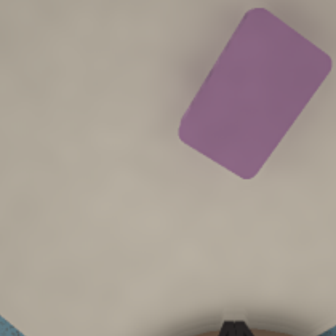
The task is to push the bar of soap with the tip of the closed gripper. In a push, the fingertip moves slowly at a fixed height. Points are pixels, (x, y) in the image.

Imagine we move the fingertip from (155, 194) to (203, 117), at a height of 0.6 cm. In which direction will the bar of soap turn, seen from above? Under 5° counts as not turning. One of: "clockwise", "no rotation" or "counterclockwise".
clockwise
